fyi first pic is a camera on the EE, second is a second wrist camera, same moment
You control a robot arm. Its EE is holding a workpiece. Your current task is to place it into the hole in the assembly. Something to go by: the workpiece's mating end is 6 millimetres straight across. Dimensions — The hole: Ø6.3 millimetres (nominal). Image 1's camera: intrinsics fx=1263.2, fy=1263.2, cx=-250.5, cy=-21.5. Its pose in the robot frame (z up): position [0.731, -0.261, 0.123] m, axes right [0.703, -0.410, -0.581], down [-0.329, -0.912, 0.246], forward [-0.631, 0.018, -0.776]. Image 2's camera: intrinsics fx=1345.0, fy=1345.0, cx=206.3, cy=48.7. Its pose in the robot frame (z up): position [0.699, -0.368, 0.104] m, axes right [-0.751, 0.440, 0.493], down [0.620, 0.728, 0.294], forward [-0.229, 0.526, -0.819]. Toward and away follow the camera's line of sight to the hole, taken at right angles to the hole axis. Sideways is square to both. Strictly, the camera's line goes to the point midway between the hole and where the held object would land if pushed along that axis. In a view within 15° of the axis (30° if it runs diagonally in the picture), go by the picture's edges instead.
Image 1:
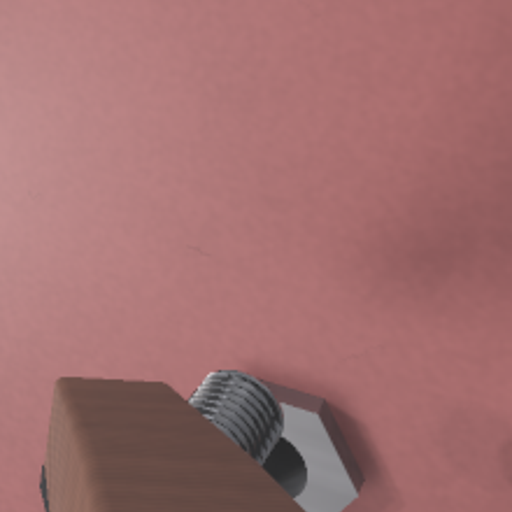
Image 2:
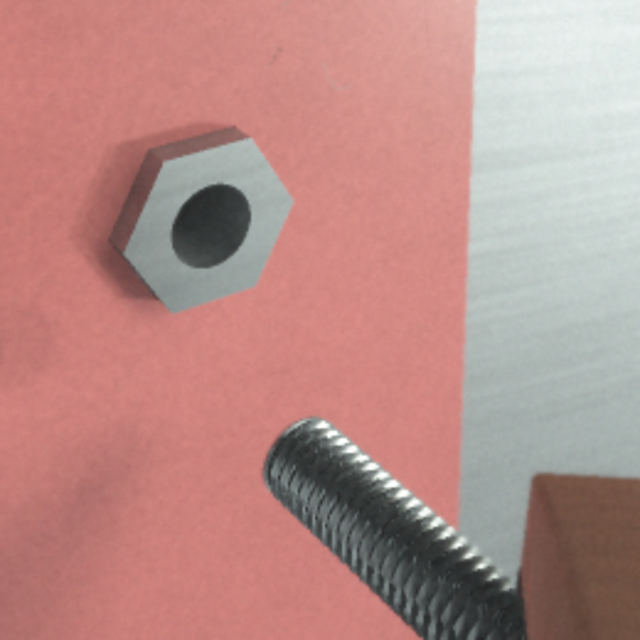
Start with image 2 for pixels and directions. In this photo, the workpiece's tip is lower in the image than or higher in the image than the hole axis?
lower

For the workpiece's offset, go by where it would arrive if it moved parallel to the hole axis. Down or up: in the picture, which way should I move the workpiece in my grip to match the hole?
up

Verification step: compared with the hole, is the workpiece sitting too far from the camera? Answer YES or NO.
YES

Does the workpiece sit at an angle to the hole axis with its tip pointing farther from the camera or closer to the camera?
closer

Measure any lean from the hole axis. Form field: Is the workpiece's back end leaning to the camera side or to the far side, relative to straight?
The back end leans 4° to the far side.
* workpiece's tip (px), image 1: [241, 408]
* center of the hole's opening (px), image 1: [264, 464]
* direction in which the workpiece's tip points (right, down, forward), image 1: [0.63, -0.20, 0.75]
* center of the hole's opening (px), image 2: [211, 226]
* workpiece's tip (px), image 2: [297, 454]
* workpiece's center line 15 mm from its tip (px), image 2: [458, 601]
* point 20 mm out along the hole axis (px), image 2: [388, 369]
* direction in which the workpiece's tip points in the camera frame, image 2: [-0.55, -0.31, 0.77]
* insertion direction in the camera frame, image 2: [-0.49, -0.29, 0.82]
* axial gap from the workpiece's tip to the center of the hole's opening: 10.9 mm
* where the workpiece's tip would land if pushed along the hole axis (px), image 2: [213, 371]
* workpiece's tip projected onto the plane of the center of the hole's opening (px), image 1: [282, 334]
